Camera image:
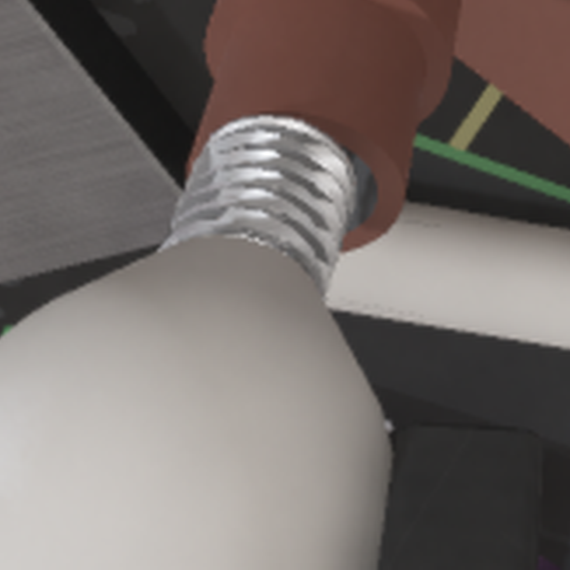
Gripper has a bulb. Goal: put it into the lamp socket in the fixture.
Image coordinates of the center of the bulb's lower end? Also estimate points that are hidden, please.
[279, 172]
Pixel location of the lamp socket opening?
[295, 186]
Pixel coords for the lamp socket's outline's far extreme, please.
[282, 237]
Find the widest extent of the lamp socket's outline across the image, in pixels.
166 px
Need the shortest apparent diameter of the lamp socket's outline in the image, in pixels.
107 px
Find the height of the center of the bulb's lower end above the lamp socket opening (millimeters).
1.8 mm
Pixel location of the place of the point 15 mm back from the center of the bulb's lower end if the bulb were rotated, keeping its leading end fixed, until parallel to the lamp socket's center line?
[229, 359]
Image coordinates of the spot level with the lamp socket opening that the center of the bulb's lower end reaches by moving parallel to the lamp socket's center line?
[284, 153]
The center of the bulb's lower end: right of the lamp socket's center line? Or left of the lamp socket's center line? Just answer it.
Left
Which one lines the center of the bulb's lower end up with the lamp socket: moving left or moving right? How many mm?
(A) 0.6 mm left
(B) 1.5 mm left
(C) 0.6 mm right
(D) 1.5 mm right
D
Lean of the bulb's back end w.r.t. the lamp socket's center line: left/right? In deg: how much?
Left, 3 degrees
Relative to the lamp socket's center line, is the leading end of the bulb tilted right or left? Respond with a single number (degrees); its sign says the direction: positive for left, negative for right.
-3
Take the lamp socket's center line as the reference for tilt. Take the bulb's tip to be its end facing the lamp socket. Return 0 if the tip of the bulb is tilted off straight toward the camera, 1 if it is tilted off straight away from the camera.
1
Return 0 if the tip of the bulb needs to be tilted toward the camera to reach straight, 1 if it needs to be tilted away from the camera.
0
